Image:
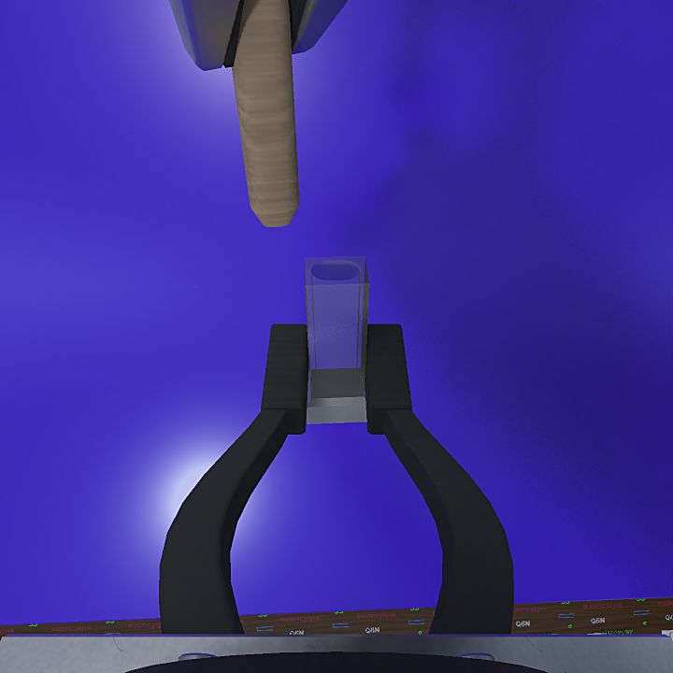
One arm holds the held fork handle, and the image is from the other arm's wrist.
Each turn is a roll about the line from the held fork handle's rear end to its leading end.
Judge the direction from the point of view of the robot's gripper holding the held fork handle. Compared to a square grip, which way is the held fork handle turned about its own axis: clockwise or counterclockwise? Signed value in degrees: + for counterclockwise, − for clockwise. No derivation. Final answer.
-28
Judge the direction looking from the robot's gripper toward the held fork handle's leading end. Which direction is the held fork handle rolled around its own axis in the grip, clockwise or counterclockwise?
Clockwise
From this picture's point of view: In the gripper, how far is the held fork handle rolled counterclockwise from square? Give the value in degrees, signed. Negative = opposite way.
-28
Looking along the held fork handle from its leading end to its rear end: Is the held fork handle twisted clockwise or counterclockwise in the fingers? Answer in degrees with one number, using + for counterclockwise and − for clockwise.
28
